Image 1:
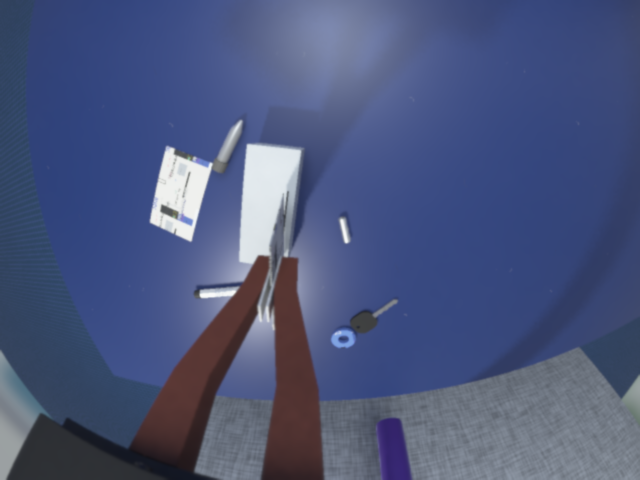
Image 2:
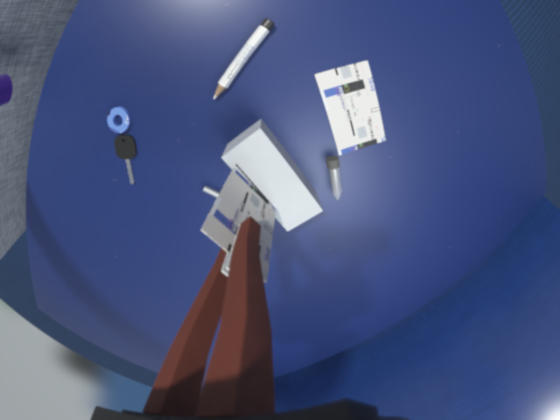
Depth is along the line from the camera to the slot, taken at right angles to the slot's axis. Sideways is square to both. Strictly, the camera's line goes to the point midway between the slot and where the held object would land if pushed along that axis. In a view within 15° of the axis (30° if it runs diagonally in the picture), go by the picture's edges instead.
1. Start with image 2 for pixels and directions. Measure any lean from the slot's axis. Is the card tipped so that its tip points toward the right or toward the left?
Its tip points toward the right.
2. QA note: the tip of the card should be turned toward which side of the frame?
Left
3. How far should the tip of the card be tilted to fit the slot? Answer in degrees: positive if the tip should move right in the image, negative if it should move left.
-5.9°
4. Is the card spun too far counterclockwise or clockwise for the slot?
Counterclockwise
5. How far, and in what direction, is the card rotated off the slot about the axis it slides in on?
5.4 degrees counterclockwise
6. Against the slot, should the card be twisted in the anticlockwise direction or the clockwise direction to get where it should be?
clockwise
